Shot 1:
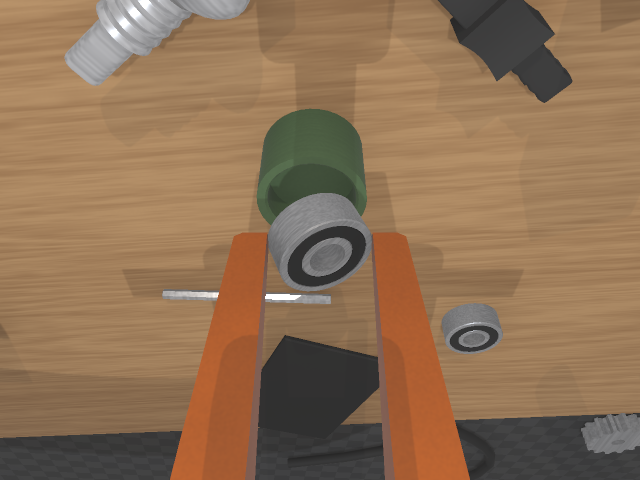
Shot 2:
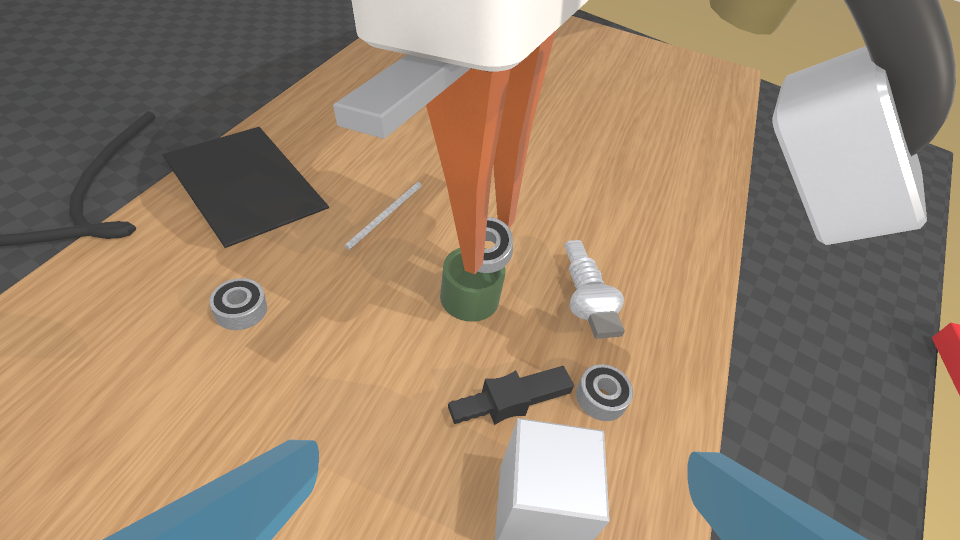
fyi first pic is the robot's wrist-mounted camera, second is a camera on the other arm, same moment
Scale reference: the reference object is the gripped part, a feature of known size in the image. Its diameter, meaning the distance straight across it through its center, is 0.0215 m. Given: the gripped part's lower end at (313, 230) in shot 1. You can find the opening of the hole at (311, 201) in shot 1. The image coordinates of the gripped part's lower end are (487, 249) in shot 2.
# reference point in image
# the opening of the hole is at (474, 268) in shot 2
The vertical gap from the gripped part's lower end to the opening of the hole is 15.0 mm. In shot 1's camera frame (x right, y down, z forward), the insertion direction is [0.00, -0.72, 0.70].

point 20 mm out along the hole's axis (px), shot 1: (310, 260)
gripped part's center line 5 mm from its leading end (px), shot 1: (321, 245)
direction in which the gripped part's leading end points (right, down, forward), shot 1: [-0.36, -0.67, 0.65]
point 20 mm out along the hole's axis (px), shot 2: (479, 236)
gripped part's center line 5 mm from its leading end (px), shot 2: (486, 244)
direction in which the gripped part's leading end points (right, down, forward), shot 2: [0.05, 0.41, 0.91]
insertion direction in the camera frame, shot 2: [-0.12, 0.67, 0.73]
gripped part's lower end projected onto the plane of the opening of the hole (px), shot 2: (482, 273)
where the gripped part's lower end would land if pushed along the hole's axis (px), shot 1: (313, 187)
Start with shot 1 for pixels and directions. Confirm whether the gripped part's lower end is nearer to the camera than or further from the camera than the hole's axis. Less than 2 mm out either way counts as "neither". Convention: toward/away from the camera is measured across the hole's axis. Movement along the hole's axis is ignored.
nearer
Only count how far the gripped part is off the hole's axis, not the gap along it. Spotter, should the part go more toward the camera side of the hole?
No
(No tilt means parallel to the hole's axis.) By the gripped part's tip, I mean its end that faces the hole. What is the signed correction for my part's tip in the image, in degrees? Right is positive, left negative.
21°
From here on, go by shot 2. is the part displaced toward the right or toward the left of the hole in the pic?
toward the right
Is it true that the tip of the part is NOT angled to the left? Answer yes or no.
yes
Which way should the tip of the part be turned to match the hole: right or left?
Left
